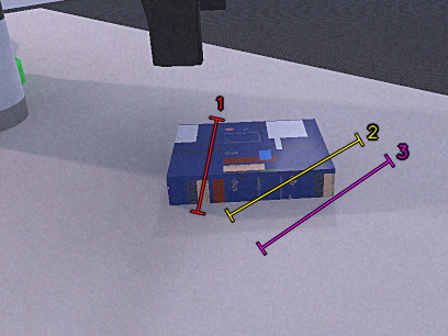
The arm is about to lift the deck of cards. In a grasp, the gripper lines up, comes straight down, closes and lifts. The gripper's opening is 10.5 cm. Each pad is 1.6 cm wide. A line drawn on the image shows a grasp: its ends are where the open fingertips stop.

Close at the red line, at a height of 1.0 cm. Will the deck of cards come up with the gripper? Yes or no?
Yes
